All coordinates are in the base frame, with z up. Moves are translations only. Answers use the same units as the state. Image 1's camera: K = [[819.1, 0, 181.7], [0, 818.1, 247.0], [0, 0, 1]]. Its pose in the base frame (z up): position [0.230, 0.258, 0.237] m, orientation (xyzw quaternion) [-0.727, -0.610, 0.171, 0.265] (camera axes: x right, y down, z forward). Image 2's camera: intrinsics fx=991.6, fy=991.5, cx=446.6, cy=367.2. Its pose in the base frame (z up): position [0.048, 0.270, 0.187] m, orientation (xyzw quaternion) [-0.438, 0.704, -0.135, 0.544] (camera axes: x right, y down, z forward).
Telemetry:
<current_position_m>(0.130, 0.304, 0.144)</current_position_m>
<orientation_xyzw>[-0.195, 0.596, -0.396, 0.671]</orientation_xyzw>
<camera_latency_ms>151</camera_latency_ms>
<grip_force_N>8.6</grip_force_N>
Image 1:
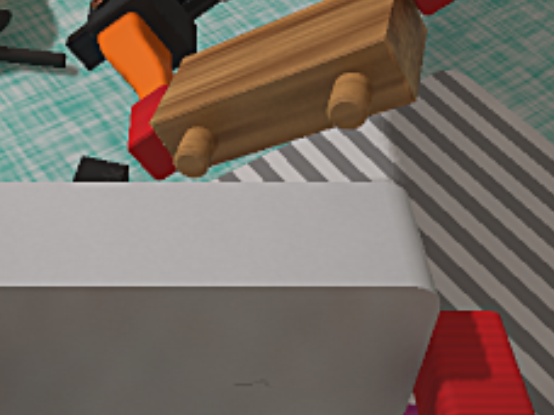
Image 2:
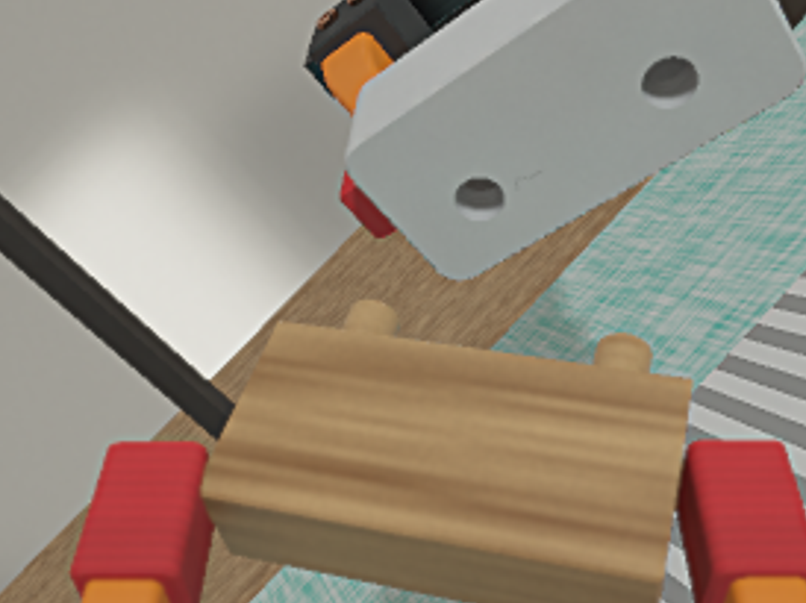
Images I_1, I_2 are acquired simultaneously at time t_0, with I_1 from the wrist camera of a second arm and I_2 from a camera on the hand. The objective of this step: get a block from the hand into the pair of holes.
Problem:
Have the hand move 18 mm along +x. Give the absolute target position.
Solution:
(0.148, 0.304, 0.144)

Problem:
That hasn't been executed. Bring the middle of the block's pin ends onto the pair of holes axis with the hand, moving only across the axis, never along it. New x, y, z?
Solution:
(0.128, 0.293, 0.144)
